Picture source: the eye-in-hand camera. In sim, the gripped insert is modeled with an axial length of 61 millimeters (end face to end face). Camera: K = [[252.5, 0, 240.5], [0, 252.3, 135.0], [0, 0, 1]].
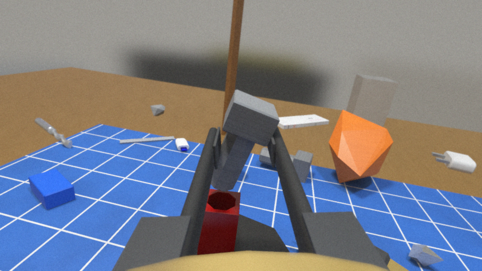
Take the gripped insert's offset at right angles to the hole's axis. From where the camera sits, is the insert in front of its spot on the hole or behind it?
behind
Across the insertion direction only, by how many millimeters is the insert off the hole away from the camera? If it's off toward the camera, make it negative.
+5 mm
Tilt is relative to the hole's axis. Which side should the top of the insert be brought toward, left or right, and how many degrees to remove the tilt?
Left, 16°
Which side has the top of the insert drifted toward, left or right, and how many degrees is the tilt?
Right, 16°
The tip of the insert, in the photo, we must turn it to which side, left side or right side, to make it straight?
right
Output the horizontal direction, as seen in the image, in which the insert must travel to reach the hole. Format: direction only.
right
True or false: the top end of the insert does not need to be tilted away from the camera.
False
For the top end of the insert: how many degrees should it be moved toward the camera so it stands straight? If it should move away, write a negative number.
-2°
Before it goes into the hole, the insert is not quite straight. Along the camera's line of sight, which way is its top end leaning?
Toward the camera
